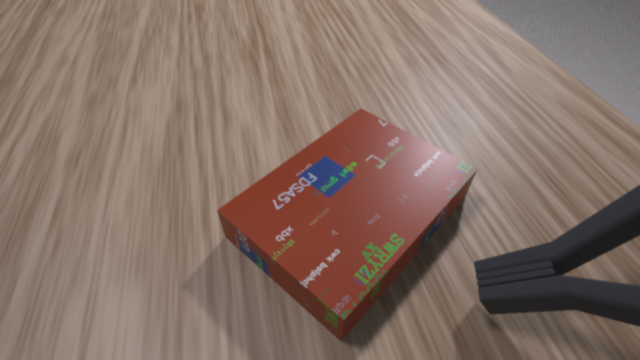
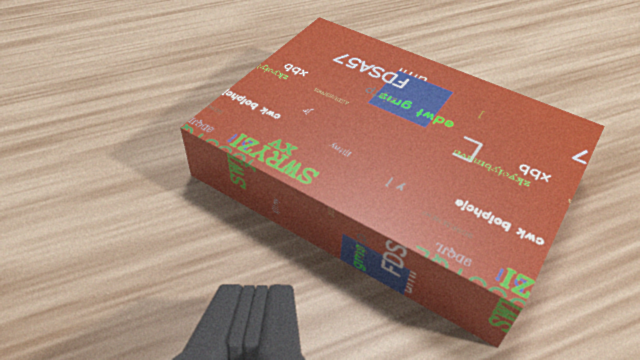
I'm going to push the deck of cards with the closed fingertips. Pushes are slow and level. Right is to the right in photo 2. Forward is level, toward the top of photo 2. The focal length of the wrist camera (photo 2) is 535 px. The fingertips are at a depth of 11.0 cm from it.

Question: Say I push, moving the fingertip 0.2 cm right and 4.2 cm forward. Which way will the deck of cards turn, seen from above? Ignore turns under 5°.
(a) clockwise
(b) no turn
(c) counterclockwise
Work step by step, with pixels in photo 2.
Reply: The push goes from (256, 310) to (278, 161).
In photo 2, it goes mostly up.
The center of mass is at (391, 151). Projected to the push's height, it's at (392, 147).
The push's line passes left of the center of mass.
Pushing up, left of the center of mass, turns it clockwise.
Answer: a
